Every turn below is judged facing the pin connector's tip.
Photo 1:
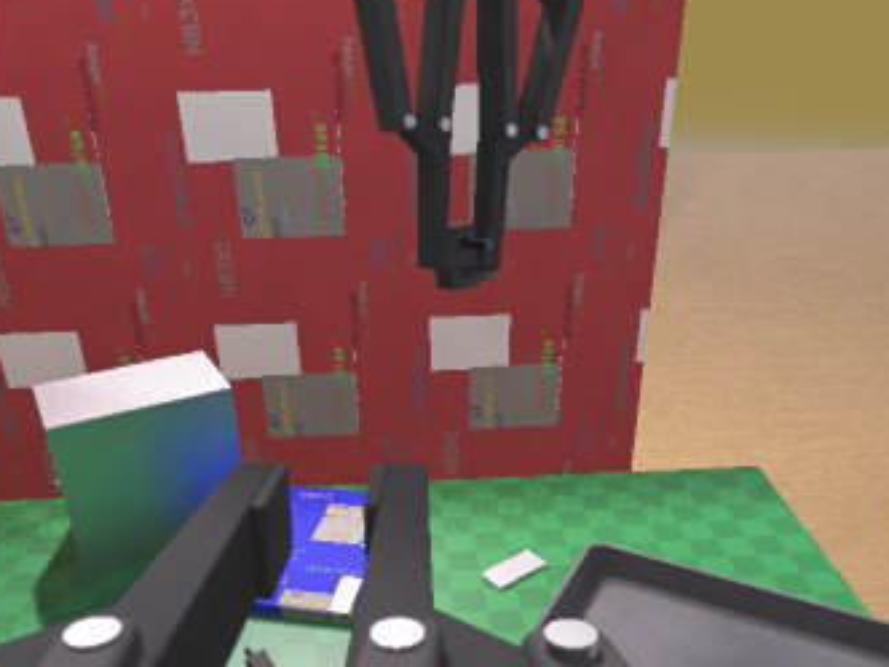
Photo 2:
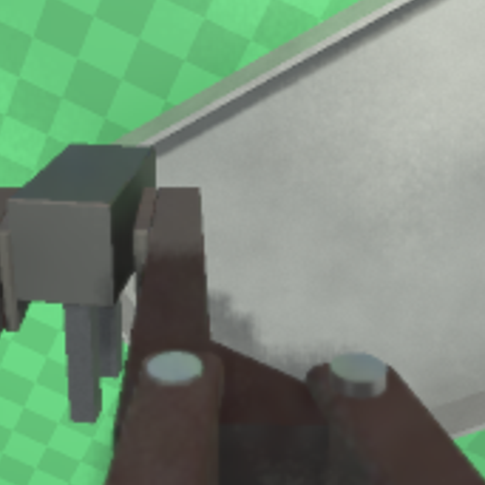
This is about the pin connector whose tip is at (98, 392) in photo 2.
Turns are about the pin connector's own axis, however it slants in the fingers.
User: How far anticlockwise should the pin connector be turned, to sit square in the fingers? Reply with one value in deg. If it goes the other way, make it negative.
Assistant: -9

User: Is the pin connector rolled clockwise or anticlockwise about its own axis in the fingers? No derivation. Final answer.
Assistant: anticlockwise
